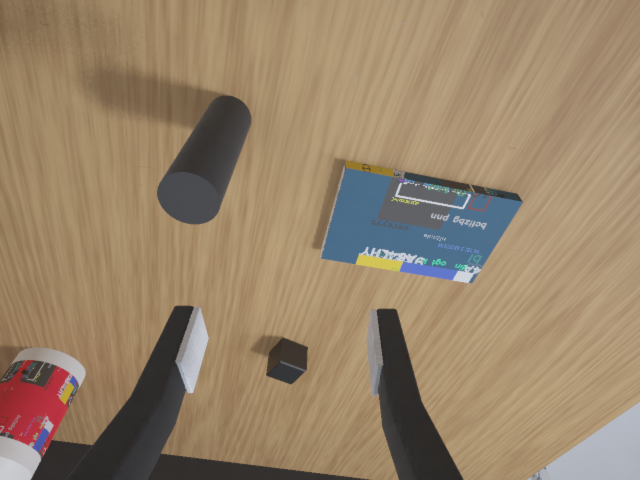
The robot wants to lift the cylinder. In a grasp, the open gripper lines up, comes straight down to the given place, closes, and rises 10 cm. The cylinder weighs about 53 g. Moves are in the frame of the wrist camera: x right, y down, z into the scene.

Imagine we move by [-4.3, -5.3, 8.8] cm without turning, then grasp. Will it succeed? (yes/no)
yes
